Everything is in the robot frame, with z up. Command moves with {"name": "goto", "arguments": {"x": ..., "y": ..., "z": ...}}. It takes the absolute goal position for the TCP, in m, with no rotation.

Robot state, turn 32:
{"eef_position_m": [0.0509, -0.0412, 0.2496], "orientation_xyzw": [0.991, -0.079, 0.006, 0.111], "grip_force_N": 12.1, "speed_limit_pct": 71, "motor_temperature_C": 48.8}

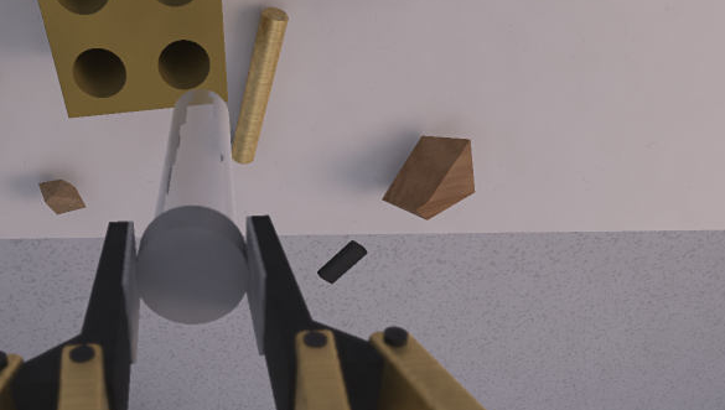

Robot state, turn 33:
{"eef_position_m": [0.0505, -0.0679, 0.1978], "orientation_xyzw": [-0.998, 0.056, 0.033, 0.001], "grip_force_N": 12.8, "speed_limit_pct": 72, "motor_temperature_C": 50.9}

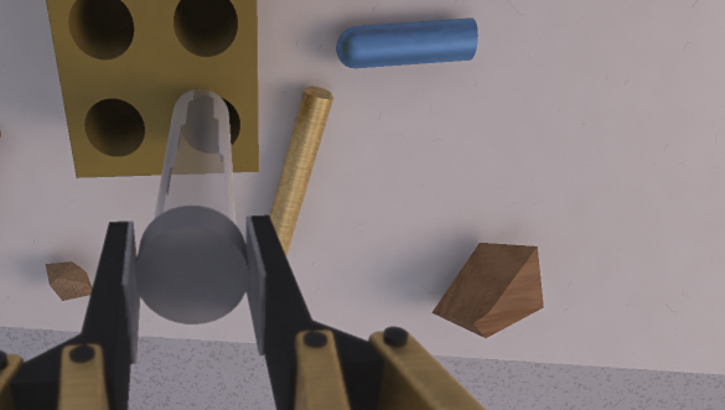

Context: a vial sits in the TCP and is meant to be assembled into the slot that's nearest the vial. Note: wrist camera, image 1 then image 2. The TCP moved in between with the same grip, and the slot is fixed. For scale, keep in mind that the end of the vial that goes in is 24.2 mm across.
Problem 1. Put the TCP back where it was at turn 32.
{"name": "goto", "arguments": {"x": 0.0509, "y": -0.0412, "z": 0.2496}}

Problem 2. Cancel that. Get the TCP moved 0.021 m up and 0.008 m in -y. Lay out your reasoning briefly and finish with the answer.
Now at [0.0505, -0.0679, 0.1978]
Move by [0.0000, -0.0080, 0.0210]
x: 0.0505 + 0.0000 = 0.0505
y: -0.0679 - 0.0080 = -0.0759
z: 0.1978 + 0.0210 = 0.2188
Answer: {"name": "goto", "arguments": {"x": 0.0505, "y": -0.0759, "z": 0.2188}}

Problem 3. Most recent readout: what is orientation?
[-0.998, 0.056, 0.033, 0.001]
